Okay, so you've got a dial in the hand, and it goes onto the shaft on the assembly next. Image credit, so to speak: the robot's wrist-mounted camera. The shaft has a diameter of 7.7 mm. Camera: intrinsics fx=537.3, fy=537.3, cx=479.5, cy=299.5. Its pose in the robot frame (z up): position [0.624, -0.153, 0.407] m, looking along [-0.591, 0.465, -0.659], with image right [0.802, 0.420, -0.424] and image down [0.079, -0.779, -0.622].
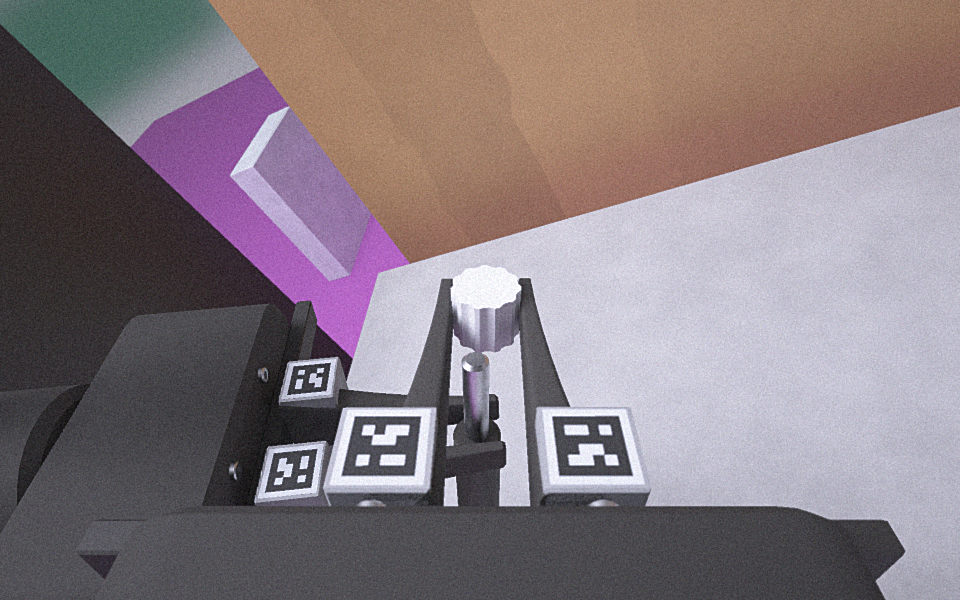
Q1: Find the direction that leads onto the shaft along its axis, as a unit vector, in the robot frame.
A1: [-0.31, -0.29, -0.90]

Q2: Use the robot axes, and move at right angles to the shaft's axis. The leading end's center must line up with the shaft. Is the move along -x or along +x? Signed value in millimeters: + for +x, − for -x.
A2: -1.2

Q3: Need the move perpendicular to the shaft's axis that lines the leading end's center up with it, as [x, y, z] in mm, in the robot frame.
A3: [-1.2, -3.4, 1.5]

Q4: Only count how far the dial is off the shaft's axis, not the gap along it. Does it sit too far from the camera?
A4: Yes.

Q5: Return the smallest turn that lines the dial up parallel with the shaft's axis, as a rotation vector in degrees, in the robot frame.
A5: [0, 0, 0]

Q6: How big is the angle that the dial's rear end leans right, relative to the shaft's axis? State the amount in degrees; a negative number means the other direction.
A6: 0
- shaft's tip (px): (475, 358)
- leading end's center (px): (486, 329)
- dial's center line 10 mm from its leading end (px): (485, 301)
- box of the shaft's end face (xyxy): [465, 351, 485, 366]
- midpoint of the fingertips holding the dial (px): (485, 291)
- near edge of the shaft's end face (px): (475, 366)
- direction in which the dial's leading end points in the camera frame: [0.01, 0.77, 0.64]
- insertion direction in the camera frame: [0.01, 0.77, 0.64]
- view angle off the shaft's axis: 44 degrees
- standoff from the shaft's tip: 8.7 mm
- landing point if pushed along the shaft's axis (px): (486, 352)
